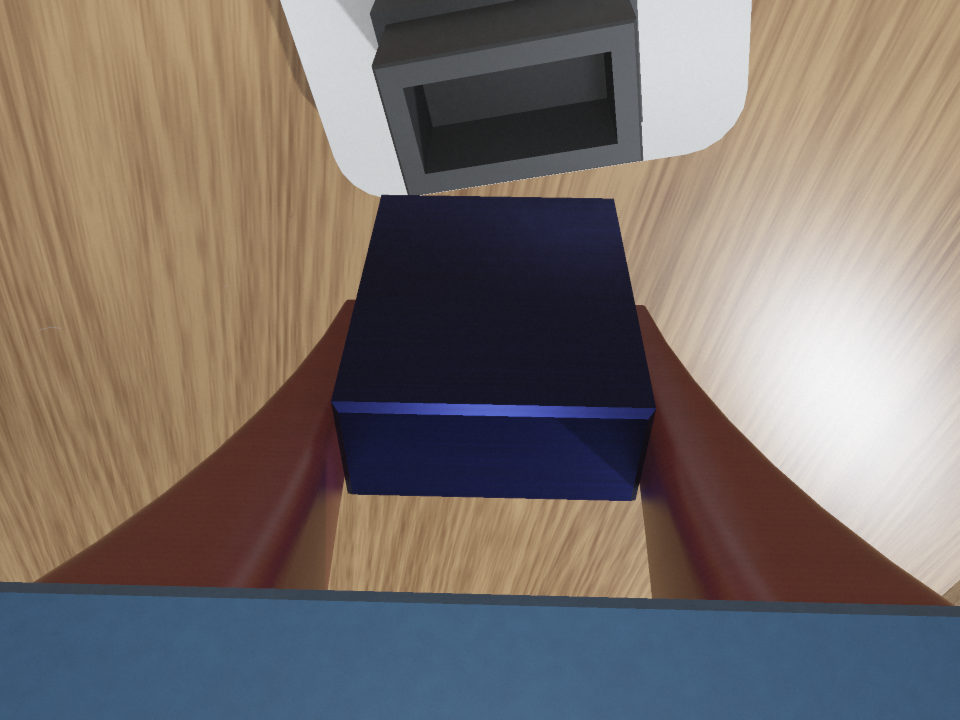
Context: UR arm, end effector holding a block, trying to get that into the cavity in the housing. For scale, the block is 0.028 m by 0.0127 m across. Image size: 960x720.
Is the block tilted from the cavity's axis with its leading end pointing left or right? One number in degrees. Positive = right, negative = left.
0.0
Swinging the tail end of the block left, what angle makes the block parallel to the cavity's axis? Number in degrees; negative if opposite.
0.0
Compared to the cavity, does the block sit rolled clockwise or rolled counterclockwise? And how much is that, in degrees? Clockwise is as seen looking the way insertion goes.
clockwise, 10.8 degrees
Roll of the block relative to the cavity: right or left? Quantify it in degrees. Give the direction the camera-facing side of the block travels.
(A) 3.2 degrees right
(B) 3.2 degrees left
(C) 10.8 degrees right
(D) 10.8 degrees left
C
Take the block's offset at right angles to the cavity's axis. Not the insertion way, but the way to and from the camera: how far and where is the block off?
6.7 mm too far from the camera
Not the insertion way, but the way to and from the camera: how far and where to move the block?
6.7 mm closer to the camera
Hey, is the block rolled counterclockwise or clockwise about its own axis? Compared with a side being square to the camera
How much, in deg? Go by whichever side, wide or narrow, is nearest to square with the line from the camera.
0.0 degrees
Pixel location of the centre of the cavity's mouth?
(512, 116)
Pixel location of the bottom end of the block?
(496, 238)
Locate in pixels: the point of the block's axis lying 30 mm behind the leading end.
(492, 408)
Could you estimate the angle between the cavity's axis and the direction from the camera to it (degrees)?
24.2 degrees
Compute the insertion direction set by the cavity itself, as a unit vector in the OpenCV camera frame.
[0.03, -0.67, 0.74]
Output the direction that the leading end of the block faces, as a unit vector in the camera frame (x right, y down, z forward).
[0.03, -0.67, 0.74]
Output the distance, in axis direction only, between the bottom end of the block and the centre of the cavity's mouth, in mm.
20.9 mm
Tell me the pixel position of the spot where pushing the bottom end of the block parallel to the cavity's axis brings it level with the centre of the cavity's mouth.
(498, 159)
